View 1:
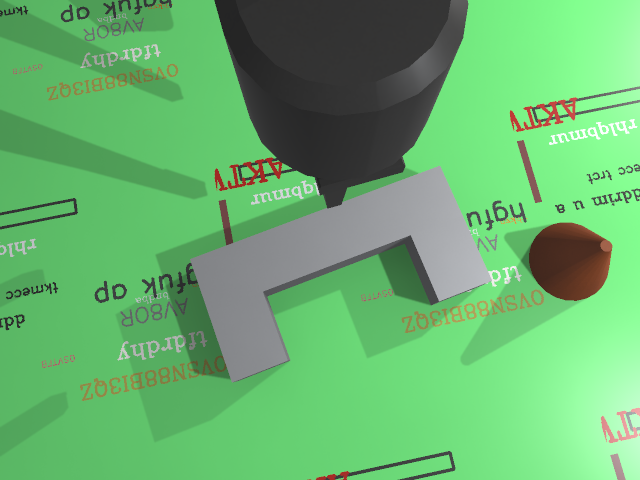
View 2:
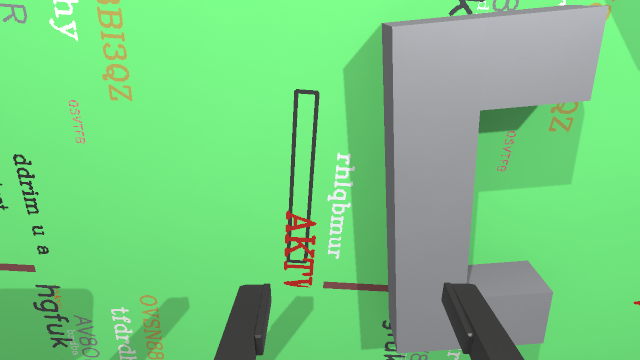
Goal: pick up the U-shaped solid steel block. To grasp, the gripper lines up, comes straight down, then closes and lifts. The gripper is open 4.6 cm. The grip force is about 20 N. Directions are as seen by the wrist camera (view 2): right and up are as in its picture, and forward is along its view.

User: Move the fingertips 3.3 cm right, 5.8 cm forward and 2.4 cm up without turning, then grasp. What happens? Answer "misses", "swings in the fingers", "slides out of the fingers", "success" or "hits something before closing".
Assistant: success

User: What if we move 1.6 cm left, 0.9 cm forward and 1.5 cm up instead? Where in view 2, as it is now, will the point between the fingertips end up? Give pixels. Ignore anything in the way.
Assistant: [300, 232]

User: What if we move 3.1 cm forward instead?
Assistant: [348, 265]

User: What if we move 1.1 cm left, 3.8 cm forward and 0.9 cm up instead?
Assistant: [317, 237]
